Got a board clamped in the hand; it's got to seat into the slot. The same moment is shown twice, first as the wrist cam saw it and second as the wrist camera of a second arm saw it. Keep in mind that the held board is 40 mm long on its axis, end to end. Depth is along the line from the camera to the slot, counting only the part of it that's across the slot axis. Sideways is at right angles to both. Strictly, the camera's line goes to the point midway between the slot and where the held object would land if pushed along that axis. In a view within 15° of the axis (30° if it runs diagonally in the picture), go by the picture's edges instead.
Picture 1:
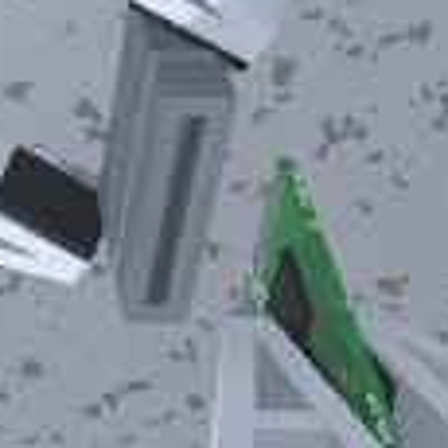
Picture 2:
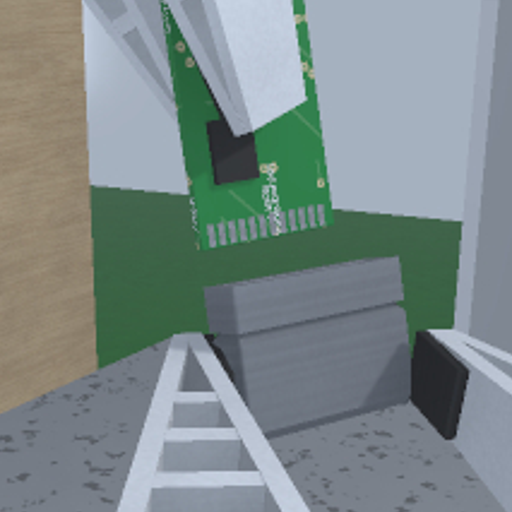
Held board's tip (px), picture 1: x=259, y=254
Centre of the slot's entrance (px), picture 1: x=176, y=218
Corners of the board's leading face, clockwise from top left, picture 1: x=277, y=155, x=293, y=155, x=242, y=343, x=228, y=342
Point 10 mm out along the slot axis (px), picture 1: x=193, y=278
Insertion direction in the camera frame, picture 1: [-0.02, -0.69, 0.72]
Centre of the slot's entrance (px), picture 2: x=303, y=271
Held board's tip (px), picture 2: x=267, y=238
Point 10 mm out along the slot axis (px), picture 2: x=295, y=208
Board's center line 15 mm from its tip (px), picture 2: x=255, y=147
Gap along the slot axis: 0.0058 m
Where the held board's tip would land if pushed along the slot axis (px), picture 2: x=272, y=273
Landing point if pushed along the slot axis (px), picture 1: x=247, y=220
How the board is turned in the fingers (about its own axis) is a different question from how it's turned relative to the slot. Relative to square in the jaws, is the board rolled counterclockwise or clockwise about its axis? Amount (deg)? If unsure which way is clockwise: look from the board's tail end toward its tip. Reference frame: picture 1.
0°
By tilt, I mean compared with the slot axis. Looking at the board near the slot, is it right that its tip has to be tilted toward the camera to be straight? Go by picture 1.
Yes
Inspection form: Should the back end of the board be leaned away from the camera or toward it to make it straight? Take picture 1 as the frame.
The back end should be leaned 2° away from the camera.
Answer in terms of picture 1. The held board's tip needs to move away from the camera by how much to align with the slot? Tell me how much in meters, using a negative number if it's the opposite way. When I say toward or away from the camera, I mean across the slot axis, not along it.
-0.0034
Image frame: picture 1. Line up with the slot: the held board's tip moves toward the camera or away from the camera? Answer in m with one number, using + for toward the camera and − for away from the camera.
0.0034
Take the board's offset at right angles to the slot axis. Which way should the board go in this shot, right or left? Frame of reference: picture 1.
It should go left.
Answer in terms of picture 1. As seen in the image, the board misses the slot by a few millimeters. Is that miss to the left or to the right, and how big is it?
To the right, 7.3 mm
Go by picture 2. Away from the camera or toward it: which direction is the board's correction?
Toward the camera.
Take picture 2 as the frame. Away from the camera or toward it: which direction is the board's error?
Away from the camera.
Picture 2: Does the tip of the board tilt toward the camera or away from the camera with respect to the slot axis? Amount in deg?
Away, 2°
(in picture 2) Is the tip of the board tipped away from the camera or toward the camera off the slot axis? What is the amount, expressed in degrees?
Away, 2°
